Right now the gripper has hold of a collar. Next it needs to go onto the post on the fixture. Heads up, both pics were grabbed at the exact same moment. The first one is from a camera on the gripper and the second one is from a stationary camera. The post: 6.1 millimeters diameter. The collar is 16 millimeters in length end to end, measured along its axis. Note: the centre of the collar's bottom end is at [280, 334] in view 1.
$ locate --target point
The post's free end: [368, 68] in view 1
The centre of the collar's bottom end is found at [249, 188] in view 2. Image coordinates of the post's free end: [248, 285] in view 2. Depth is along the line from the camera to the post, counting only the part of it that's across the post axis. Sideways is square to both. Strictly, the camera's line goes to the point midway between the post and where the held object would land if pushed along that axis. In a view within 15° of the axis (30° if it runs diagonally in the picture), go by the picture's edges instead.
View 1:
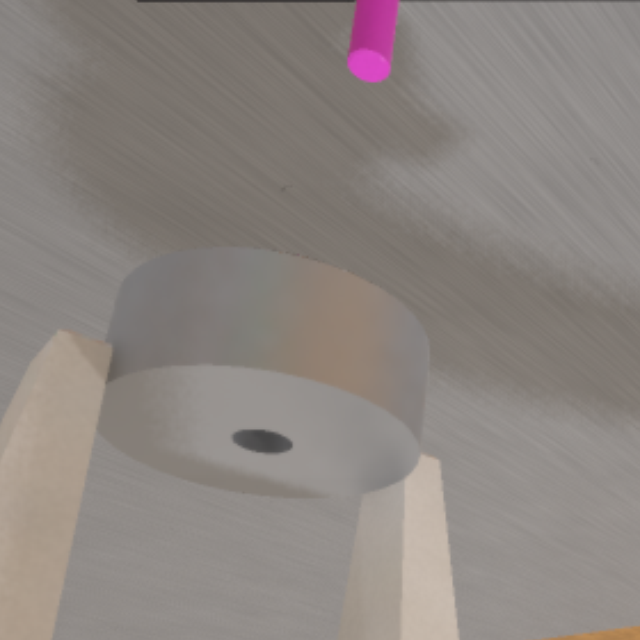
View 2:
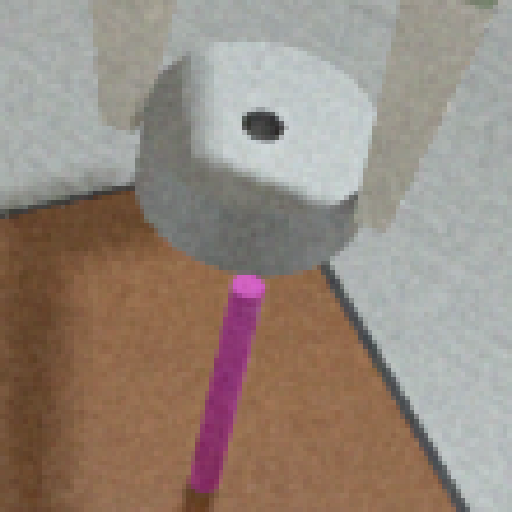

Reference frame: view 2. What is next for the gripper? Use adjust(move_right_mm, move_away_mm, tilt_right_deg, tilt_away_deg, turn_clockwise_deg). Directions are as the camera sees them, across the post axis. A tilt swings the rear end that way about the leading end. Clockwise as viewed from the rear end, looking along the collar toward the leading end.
adjust(3.5, 12.8, 0, 0, 0)
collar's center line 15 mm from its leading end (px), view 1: [263, 434]
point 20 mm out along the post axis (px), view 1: [352, 177]
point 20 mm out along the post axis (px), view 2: [264, 213]
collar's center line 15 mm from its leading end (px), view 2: [262, 130]
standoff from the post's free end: 39 mm
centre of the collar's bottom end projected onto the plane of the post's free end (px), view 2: [217, 332]
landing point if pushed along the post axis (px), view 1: [317, 113]
